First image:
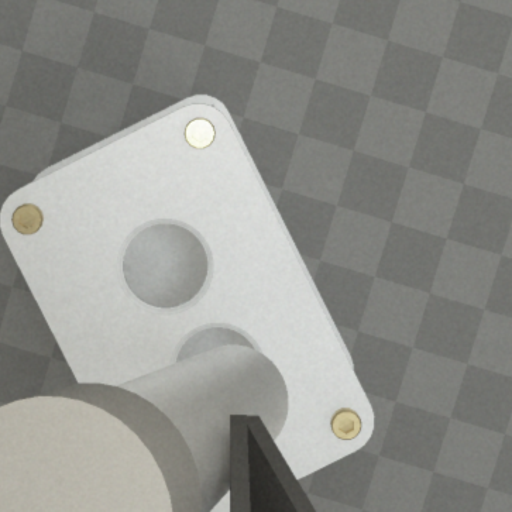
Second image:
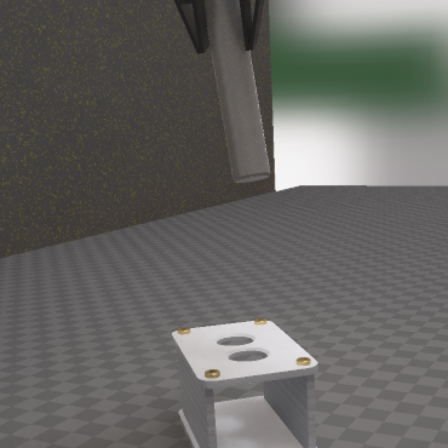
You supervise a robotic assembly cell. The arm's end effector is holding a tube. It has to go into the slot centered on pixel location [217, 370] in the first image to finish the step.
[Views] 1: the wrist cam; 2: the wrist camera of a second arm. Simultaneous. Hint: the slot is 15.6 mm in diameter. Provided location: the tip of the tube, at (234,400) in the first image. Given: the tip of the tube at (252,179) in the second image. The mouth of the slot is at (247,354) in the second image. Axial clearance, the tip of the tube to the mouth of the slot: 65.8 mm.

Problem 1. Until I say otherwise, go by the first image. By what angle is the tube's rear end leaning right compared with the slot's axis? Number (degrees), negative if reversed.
-9.3

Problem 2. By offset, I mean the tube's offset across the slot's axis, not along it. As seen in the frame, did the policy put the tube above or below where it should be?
Above

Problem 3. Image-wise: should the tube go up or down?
Down

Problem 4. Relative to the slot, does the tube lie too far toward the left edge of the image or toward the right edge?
It lies too far toward the right edge.

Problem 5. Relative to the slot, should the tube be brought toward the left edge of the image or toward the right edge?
It should be brought toward the left edge.

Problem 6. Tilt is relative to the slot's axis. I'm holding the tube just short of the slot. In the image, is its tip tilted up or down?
Down

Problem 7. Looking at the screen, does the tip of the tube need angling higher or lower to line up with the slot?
Higher

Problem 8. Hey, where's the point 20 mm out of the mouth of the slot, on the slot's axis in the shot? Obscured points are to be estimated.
(217,401)

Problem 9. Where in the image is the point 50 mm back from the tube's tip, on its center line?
(152,456)

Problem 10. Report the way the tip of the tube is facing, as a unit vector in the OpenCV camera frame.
[0.16, 0.13, 0.98]

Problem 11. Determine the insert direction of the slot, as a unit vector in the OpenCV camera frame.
[0.00, -0.04, 1.00]

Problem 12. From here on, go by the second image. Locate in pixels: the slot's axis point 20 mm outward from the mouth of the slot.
(245,304)

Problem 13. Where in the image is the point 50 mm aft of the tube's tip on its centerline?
(229,44)

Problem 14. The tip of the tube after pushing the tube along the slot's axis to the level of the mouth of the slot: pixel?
(260,344)

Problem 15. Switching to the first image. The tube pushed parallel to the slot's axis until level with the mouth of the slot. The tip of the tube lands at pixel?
(230,298)

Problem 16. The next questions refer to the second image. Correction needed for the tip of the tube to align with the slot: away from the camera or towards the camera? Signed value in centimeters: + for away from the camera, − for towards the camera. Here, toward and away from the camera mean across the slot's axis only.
-1.24

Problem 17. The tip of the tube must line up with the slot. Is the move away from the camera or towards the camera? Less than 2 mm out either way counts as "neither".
Towards
